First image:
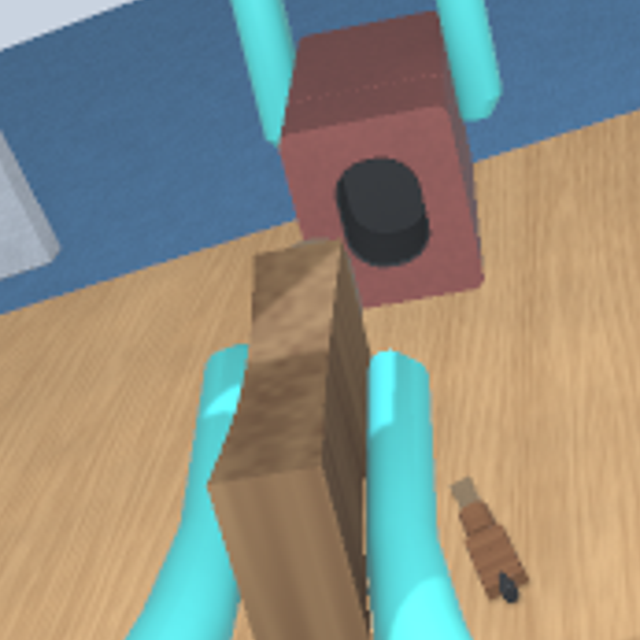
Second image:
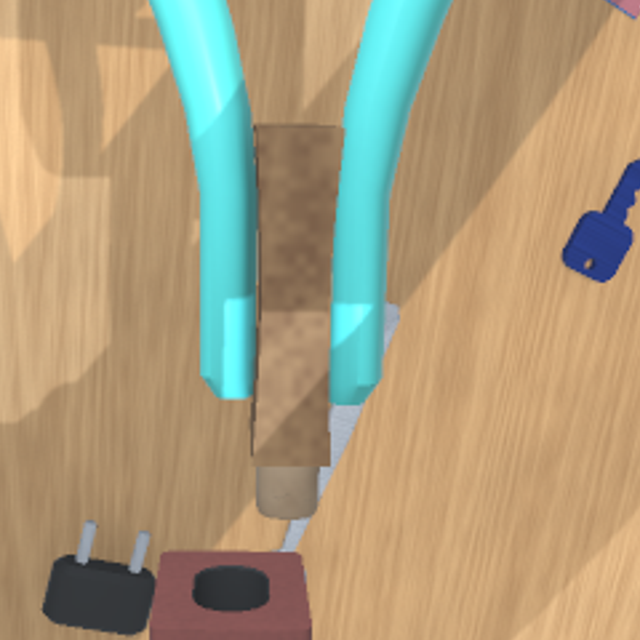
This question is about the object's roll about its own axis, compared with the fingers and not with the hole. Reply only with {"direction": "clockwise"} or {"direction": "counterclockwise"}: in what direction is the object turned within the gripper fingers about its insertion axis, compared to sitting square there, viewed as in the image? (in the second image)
{"direction": "counterclockwise"}

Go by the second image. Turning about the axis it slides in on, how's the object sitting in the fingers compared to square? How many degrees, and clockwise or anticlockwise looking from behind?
16 degrees anticlockwise

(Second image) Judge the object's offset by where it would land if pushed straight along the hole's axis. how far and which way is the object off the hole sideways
5.1 mm right

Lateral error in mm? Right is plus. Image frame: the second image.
5.1 mm

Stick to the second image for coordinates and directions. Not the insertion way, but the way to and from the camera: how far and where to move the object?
1.3 mm closer to the camera
